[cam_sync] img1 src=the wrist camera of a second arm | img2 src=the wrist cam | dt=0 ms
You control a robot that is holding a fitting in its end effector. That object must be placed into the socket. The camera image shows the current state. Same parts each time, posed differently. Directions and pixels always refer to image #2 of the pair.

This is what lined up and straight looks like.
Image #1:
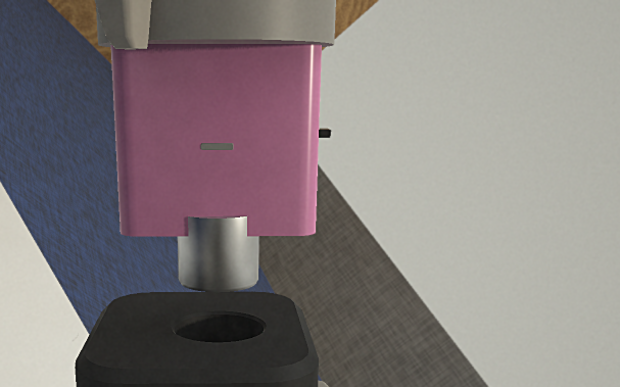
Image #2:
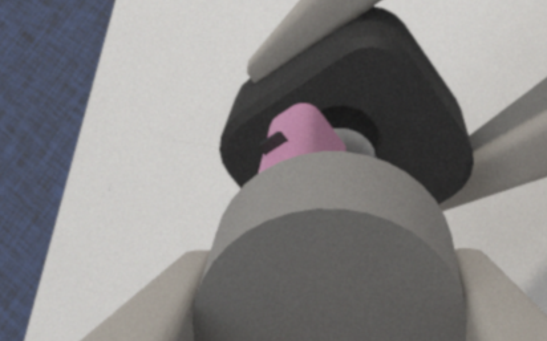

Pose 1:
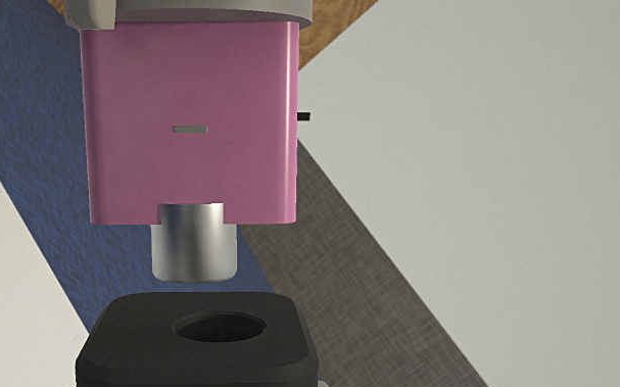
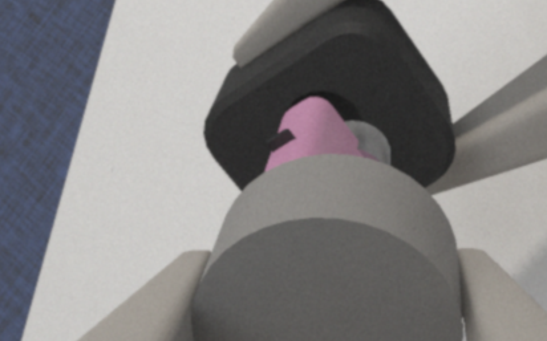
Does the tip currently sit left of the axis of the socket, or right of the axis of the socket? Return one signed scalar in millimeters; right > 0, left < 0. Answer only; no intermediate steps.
5.9
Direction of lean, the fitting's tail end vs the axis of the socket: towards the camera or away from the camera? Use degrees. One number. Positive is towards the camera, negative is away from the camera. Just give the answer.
-2
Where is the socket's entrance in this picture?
(323, 129)
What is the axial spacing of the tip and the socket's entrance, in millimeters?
9.9 mm

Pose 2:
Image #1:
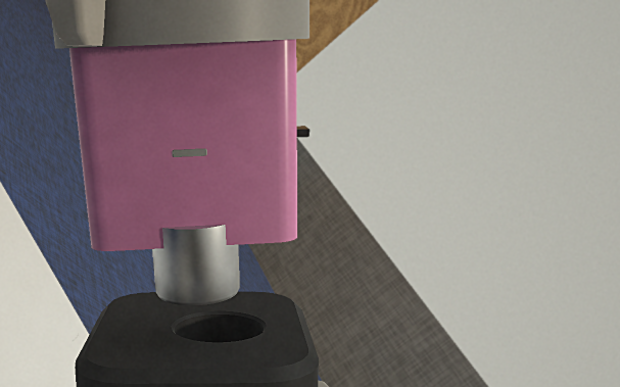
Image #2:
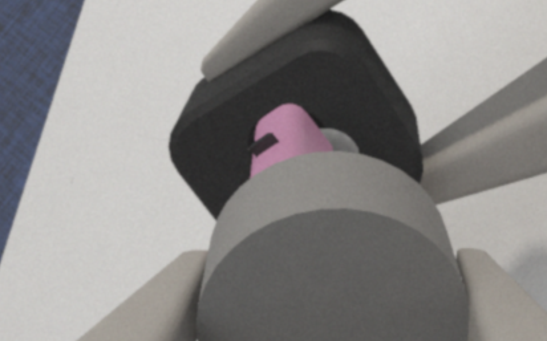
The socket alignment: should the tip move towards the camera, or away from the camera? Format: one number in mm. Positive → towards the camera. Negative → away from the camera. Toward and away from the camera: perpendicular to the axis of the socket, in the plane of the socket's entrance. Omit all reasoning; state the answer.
-1.4
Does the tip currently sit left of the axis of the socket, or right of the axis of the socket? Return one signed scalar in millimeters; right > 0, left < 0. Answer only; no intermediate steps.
6.2
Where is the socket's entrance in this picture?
(290, 146)
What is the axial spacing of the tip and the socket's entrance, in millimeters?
7.4 mm

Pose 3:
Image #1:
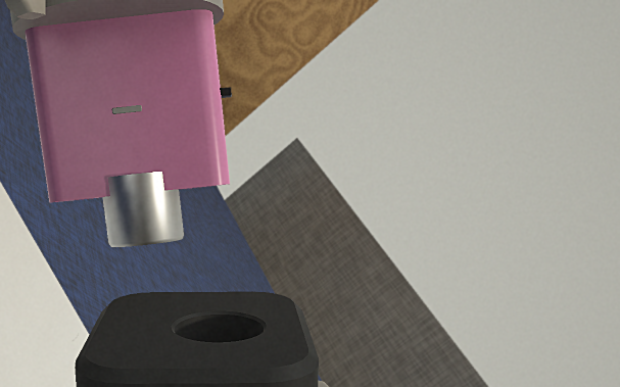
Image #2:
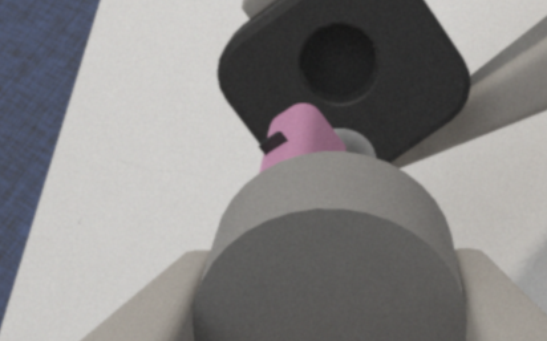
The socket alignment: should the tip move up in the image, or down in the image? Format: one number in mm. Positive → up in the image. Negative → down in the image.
15.1
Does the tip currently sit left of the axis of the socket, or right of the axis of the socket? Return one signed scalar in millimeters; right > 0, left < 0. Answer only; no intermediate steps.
-0.6
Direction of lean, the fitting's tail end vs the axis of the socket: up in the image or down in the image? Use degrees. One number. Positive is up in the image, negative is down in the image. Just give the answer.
-9
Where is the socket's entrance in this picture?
(339, 64)
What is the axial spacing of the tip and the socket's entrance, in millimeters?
11.7 mm

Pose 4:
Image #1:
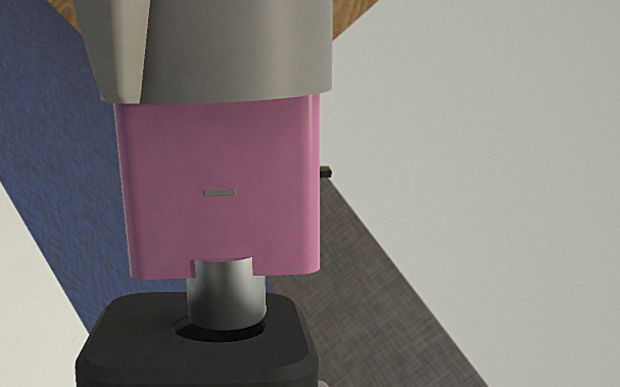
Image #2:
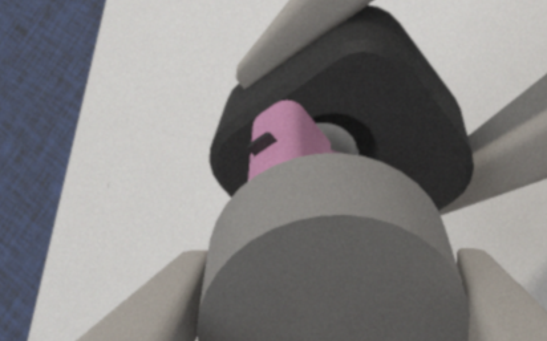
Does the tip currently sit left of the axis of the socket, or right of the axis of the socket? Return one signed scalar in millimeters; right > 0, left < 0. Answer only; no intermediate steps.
-2.3
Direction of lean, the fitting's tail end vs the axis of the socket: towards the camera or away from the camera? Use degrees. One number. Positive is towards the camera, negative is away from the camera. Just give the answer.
0
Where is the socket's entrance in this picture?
(335, 152)
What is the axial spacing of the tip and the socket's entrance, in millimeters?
1.1 mm

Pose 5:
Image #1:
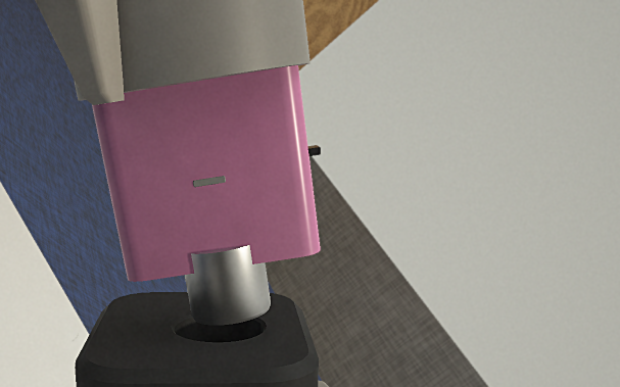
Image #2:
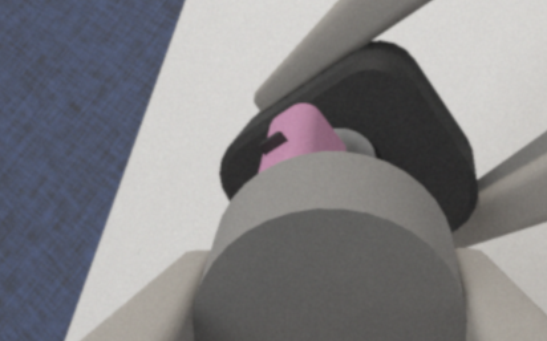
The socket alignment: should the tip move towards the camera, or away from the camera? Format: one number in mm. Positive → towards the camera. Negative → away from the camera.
-2.5
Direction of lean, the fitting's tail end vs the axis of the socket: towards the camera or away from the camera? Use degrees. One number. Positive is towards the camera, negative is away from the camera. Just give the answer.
-6
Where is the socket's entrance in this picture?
(341, 170)
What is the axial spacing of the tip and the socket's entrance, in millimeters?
2.8 mm
